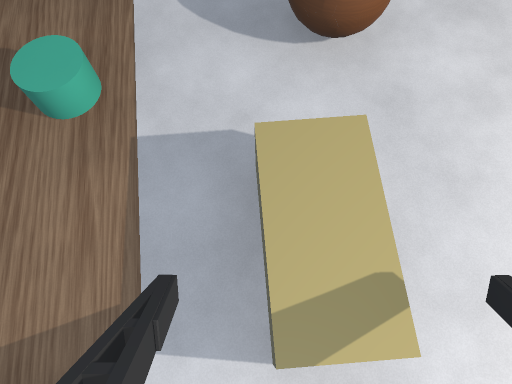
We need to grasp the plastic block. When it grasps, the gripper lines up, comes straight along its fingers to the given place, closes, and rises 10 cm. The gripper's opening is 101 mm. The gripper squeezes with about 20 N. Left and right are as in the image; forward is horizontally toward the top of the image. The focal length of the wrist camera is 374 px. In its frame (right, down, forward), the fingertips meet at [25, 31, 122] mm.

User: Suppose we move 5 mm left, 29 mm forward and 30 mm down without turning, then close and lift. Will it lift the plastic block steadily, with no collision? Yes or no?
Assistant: Yes
